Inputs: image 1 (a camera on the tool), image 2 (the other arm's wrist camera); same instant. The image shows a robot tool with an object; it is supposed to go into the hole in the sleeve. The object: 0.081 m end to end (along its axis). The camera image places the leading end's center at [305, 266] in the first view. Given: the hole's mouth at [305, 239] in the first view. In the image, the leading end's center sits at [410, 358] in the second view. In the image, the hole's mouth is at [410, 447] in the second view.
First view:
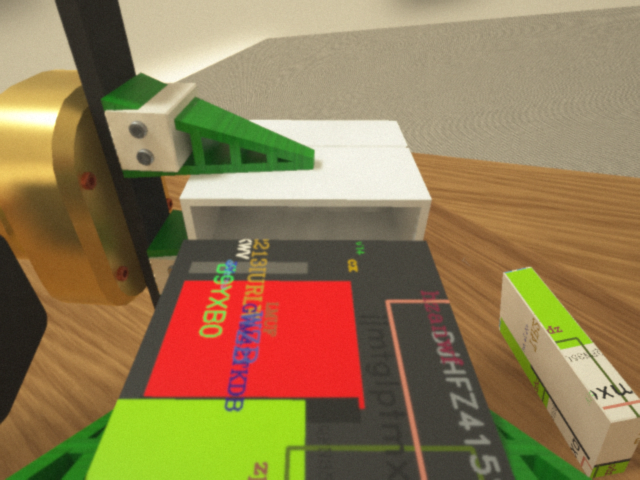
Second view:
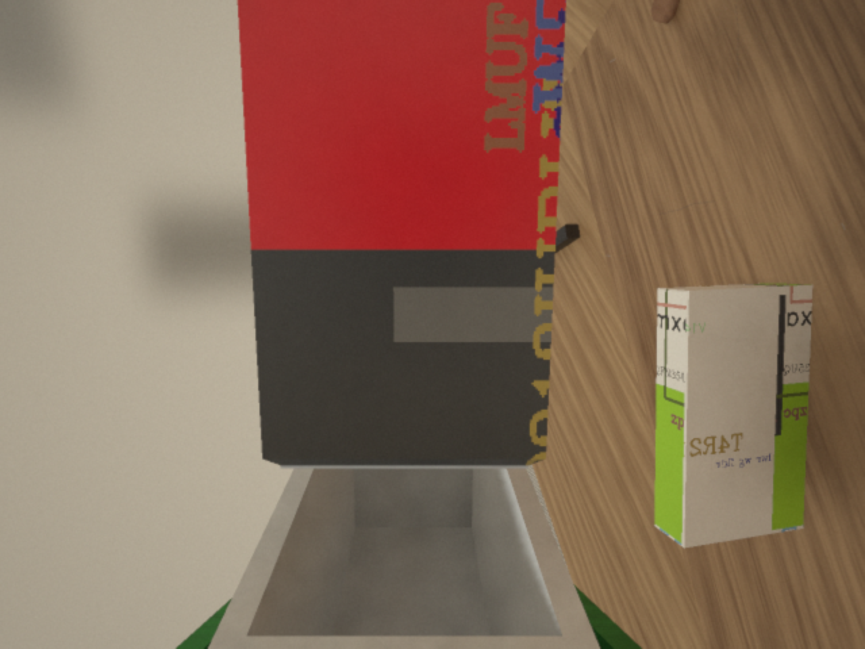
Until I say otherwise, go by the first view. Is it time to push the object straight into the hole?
Yes. It's lined up and straight, so slide it straight in.

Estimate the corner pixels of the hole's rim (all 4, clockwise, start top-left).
[189, 205], [421, 206], [409, 269], [202, 268]

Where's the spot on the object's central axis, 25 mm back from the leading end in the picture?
[304, 344]

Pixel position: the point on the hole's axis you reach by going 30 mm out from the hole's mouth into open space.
[304, 319]

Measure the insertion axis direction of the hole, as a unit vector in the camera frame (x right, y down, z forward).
[0.00, -0.59, 0.81]

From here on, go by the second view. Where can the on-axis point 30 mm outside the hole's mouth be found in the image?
[410, 211]

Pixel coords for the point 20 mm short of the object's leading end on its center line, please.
[410, 195]

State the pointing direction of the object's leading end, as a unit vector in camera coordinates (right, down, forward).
[0.00, 0.98, 0.18]

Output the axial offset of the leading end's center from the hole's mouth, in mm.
11.8

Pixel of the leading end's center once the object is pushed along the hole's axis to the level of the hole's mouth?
[410, 447]

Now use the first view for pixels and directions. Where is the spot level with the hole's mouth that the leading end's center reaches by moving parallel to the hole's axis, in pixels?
[305, 239]
